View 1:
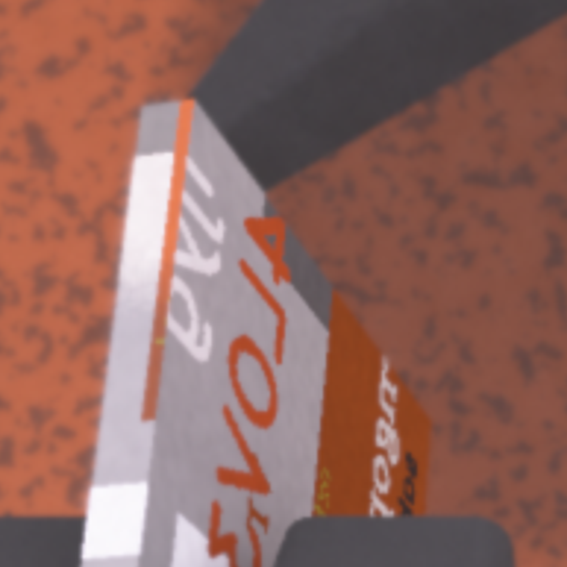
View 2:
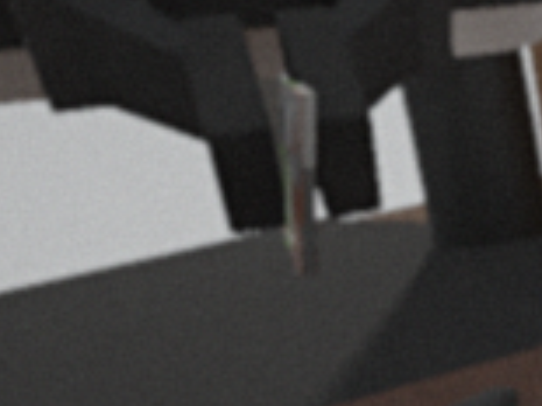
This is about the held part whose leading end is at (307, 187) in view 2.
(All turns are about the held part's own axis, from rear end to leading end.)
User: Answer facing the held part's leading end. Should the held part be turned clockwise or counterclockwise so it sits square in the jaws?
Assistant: Counterclockwise

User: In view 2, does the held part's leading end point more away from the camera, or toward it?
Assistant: Toward

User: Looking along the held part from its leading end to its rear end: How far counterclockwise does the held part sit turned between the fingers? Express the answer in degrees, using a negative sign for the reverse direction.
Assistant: -11

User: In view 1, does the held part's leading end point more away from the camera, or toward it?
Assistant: Away

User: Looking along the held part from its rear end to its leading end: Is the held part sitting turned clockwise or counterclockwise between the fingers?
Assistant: Counterclockwise
